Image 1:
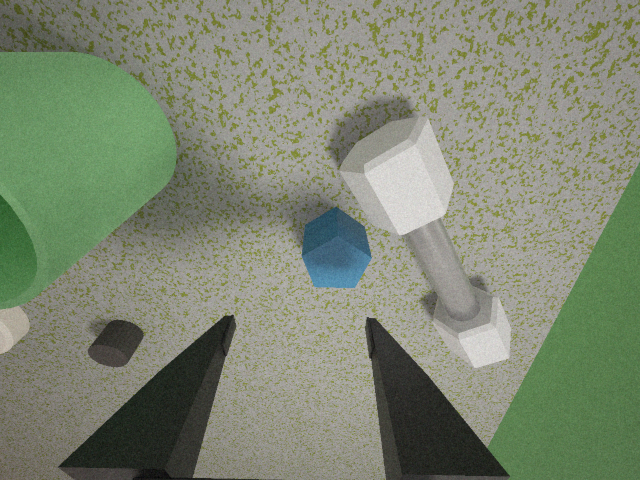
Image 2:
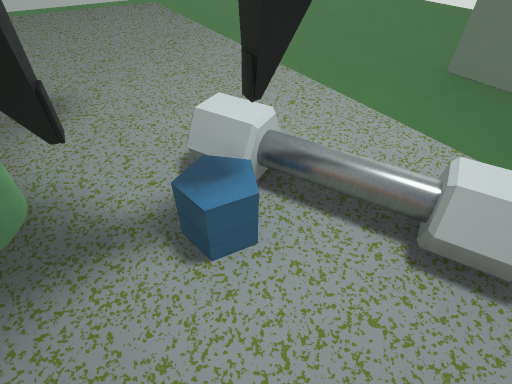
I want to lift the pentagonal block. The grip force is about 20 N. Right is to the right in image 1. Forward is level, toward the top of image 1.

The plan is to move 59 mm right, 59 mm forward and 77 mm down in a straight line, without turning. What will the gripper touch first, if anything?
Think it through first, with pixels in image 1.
Path of the gripper's tip: (300, 321) to (400, 160)
Height above the table: 77 mm to 0 mm
After 63 mm, a finger hits the dumbbell at (425, 224).
Answer: The dumbbell
